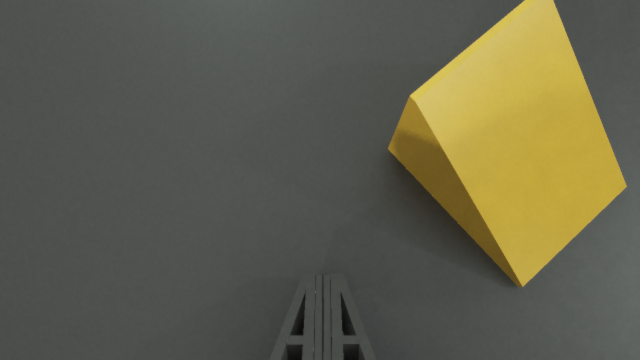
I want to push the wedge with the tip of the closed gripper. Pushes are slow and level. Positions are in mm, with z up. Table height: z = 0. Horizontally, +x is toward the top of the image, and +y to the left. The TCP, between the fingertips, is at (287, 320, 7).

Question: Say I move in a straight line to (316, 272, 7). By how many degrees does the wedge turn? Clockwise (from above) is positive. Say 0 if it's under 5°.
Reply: -17

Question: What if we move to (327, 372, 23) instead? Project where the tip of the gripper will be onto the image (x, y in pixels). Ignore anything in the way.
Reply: (133, 139)

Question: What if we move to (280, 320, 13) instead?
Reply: (323, 313)

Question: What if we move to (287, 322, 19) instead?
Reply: (313, 289)
